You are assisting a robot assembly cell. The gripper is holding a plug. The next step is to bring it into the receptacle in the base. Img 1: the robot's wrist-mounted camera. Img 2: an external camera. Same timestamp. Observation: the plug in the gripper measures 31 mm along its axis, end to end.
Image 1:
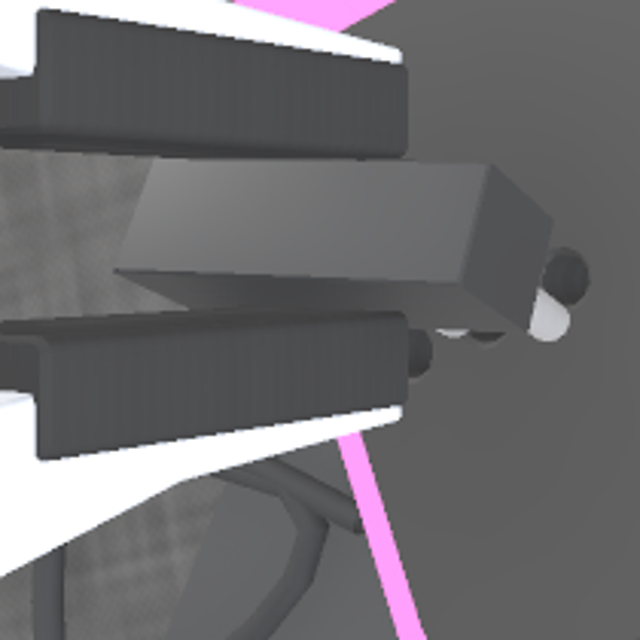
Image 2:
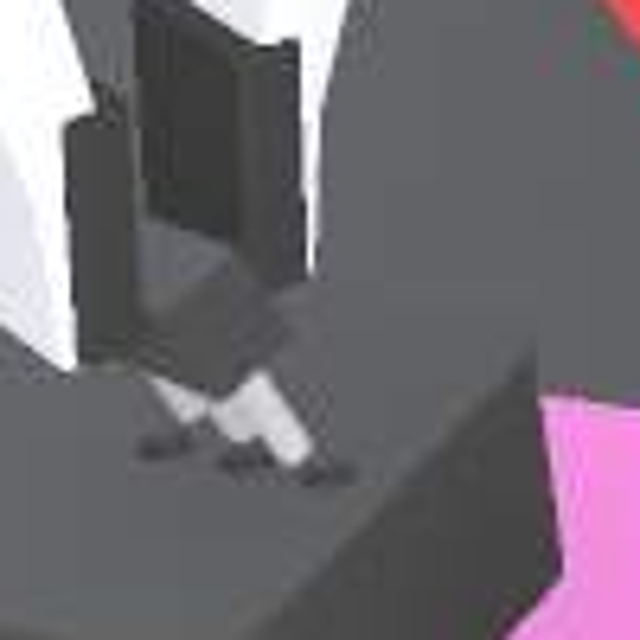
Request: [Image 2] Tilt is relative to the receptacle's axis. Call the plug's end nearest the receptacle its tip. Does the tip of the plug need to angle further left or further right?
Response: Further left
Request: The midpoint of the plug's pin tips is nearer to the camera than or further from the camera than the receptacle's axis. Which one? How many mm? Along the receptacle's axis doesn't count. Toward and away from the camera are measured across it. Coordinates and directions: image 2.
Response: 0.2 mm nearer
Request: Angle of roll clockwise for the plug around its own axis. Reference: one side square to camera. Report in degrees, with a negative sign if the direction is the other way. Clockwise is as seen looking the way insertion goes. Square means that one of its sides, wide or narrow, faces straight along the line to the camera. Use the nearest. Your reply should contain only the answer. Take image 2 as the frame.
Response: -18
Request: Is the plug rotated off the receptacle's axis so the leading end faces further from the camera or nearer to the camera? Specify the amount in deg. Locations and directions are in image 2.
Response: 4° further
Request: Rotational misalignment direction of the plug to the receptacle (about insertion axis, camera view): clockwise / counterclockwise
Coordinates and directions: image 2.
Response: clockwise
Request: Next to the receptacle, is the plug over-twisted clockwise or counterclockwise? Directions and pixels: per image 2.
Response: clockwise
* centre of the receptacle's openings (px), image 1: (483, 316)
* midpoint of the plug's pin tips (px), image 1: (457, 318)
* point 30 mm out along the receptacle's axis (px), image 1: (294, 320)
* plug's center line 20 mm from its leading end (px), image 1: (364, 258)
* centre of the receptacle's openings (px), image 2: (247, 459)
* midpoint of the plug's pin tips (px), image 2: (244, 430)
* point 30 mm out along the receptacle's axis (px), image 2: (211, 255)
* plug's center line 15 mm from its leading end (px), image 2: (186, 346)
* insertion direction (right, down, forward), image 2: [0.06, 0.88, 0.48]
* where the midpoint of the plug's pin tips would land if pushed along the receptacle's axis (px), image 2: (249, 459)
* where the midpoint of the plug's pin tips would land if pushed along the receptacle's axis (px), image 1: (481, 318)
